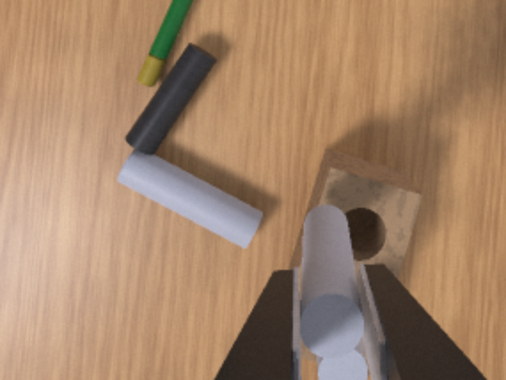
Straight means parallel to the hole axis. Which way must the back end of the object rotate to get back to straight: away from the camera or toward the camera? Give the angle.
Toward the camera, 2°

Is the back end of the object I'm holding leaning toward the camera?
No.

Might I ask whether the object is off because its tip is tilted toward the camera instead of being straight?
Yes

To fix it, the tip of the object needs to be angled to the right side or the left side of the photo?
It needs to be angled to the left side.

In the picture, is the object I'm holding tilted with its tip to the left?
No

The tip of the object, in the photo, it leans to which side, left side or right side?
right

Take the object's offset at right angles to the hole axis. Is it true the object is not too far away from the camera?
Yes

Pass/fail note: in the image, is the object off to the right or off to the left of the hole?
Off to the left

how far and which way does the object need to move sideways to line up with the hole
11.4 mm right

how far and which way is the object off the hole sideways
11.4 mm left
